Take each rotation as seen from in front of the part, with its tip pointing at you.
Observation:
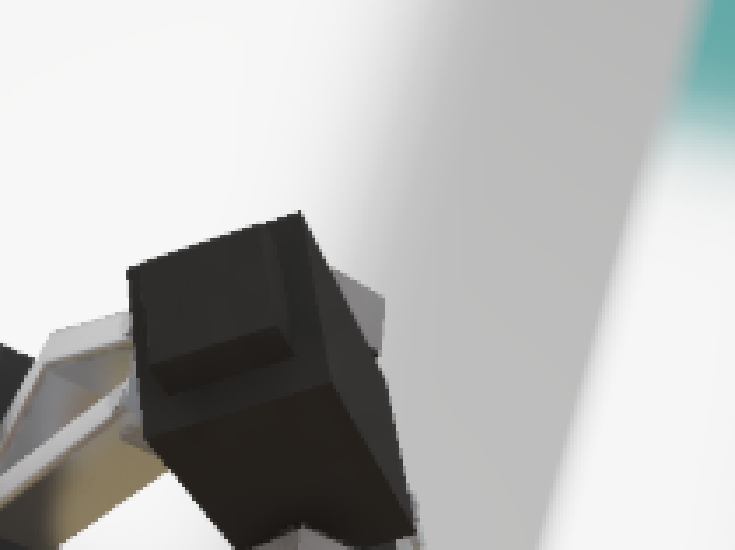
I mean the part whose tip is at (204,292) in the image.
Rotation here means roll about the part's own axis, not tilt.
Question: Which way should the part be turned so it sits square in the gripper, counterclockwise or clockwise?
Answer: Clockwise
